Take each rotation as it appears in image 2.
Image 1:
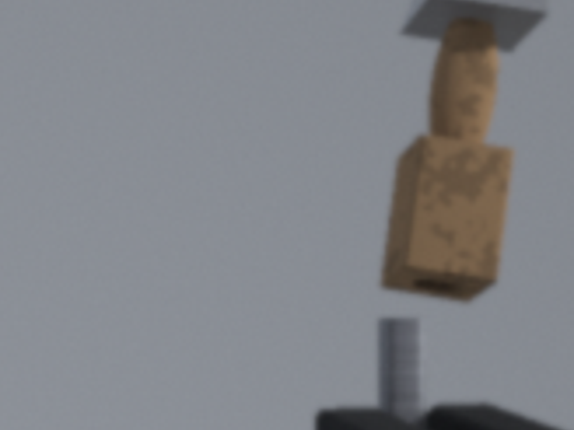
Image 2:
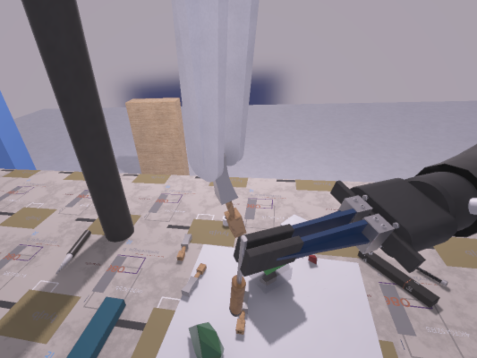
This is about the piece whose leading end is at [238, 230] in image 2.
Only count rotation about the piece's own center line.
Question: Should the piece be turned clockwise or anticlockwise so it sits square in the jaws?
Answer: Anticlockwise
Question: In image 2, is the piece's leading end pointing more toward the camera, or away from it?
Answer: Away
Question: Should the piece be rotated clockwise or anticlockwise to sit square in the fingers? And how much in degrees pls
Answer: Anticlockwise, 31.4 degrees
